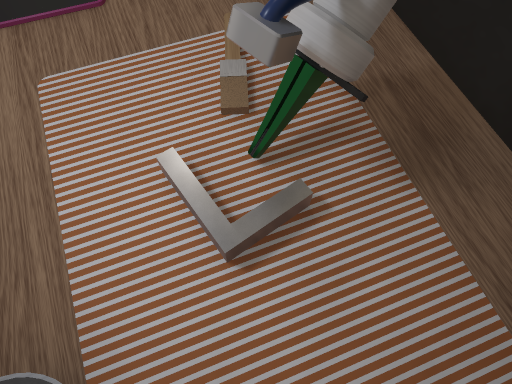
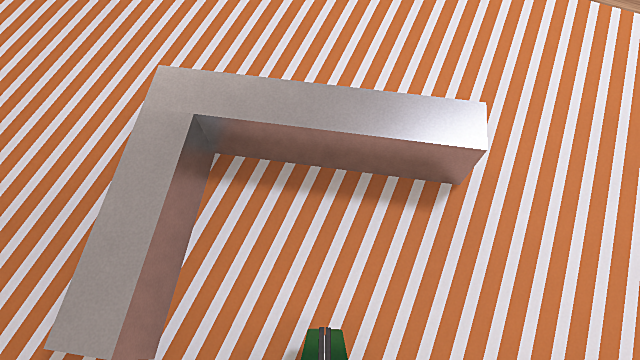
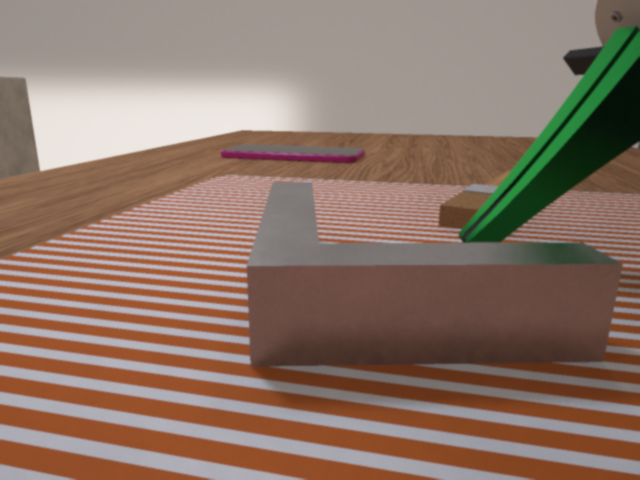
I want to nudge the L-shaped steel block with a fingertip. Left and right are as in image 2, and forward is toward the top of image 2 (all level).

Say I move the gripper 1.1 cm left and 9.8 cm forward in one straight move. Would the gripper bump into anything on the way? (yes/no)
yes

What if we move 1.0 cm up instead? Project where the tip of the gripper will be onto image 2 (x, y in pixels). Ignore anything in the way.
(324, 337)

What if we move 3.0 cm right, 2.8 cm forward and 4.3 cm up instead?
(444, 208)
